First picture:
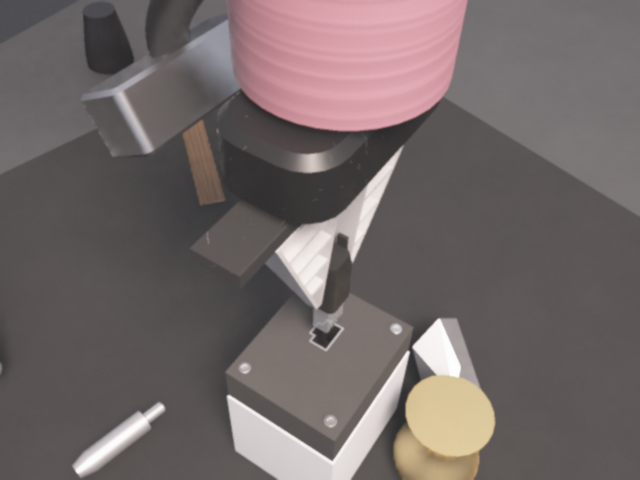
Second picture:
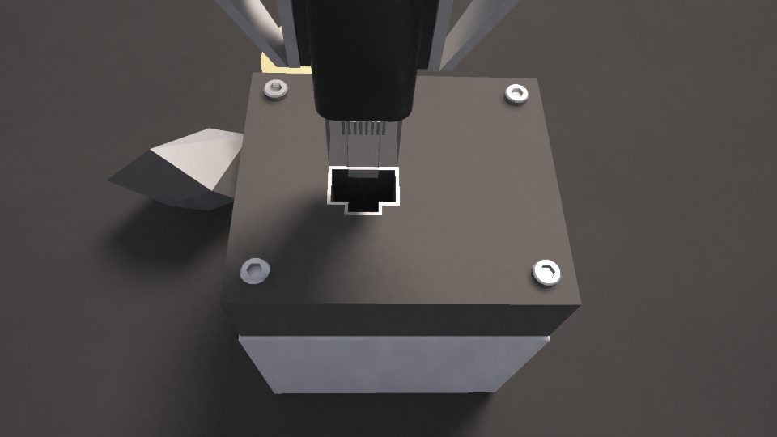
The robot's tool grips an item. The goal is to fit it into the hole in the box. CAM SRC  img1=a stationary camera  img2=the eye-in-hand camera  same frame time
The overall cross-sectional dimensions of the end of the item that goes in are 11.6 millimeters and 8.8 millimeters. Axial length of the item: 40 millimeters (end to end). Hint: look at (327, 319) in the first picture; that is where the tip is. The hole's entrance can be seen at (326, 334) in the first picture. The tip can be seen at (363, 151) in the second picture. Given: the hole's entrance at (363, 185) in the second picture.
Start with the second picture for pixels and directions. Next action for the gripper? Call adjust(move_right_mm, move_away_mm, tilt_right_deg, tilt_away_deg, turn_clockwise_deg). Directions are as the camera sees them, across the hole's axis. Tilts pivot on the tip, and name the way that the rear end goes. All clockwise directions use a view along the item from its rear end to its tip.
adjust(0.1, -0.1, 0, 0, 0)
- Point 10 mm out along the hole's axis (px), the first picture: (327, 321)
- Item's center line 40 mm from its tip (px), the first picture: (331, 256)
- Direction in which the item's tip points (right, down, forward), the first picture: [-0.03, 0.66, 0.75]
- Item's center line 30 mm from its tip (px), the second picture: (365, 9)
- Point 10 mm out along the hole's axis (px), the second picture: (363, 154)
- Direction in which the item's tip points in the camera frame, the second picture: [-0.05, 0.49, 0.87]
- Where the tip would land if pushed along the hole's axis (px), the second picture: (363, 185)
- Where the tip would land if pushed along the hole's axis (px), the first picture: (326, 334)
